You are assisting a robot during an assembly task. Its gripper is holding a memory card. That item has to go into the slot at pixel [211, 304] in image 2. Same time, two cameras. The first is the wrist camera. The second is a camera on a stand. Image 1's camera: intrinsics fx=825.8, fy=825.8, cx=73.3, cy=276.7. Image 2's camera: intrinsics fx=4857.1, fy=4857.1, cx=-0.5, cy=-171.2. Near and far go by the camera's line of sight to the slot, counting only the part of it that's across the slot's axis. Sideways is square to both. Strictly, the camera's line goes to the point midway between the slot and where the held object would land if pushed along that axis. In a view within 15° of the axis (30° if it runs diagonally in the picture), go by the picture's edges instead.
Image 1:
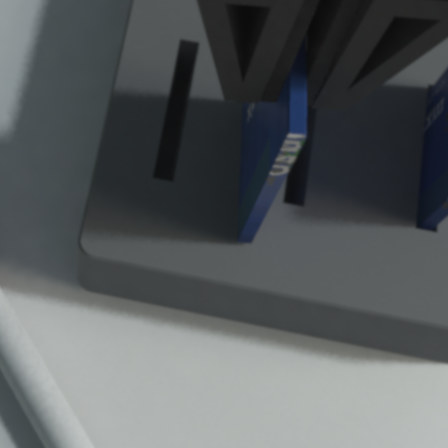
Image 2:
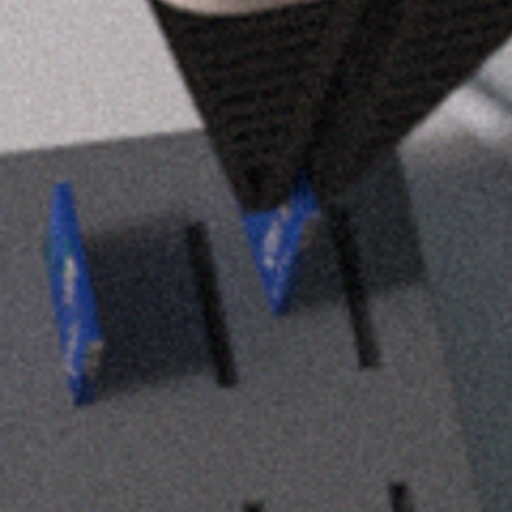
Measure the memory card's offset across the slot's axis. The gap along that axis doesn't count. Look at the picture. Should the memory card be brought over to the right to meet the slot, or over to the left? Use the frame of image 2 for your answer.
left
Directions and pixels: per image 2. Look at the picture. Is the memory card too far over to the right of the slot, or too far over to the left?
right
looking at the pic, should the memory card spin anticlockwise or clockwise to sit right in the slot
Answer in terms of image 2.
clockwise
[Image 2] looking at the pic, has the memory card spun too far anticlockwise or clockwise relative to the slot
anticlockwise
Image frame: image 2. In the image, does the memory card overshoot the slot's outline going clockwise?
No.
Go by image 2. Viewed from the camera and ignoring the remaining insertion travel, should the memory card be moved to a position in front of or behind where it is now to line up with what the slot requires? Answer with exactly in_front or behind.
in_front
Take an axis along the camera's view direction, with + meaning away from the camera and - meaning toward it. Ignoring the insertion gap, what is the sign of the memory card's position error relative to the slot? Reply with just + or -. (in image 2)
+
